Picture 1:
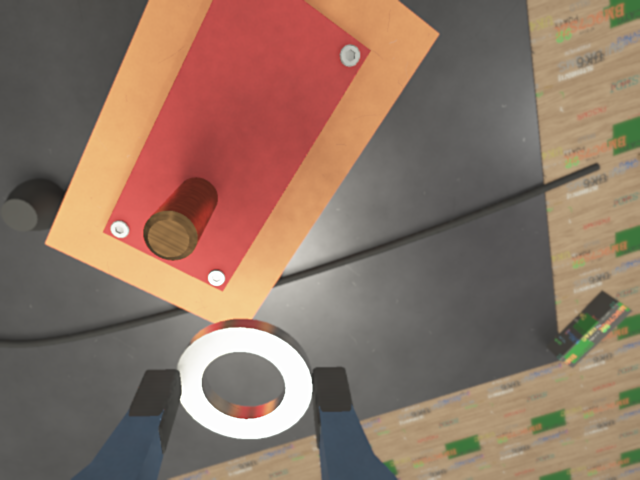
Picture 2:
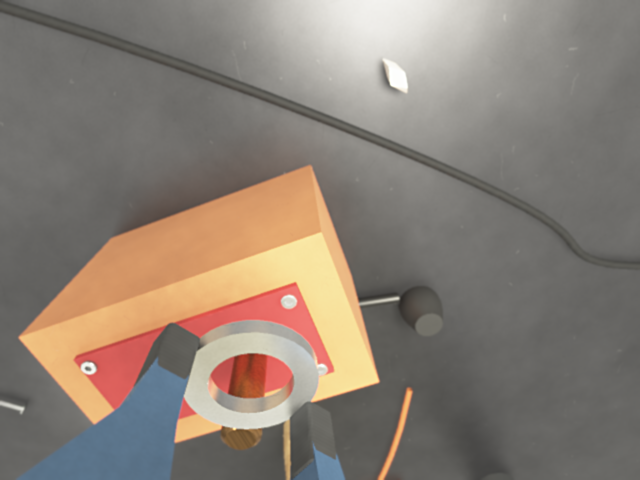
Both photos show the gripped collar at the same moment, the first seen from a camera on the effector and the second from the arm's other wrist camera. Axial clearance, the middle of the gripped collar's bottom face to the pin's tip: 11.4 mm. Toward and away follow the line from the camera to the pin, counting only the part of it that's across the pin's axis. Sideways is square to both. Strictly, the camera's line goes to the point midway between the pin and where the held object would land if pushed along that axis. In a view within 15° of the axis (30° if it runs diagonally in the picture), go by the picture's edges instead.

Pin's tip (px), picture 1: (168, 238)
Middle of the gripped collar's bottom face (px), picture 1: (246, 374)
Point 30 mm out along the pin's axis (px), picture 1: (133, 289)
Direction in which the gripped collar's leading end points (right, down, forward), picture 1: [0.02, -0.38, 0.93]
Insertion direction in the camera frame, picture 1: [-0.07, -0.39, 0.92]
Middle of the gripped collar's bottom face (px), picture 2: (252, 370)
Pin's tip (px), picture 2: (240, 439)
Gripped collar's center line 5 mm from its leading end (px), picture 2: (251, 383)
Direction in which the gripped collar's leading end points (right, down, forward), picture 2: [-0.11, -0.51, 0.85]
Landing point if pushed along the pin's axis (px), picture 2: (255, 345)
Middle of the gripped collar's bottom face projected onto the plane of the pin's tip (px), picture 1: (249, 350)
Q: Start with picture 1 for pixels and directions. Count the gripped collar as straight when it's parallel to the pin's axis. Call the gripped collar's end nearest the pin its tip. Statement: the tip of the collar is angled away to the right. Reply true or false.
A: true
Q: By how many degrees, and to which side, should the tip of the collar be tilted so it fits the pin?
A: 5° to the left
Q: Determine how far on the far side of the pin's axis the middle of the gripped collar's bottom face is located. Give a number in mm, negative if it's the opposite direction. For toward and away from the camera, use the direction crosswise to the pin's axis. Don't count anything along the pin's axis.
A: 29.5
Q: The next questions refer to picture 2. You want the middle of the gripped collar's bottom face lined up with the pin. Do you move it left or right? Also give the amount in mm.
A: Left, 0.9 mm
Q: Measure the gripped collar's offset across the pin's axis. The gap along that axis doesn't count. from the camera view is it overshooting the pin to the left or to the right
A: to the right
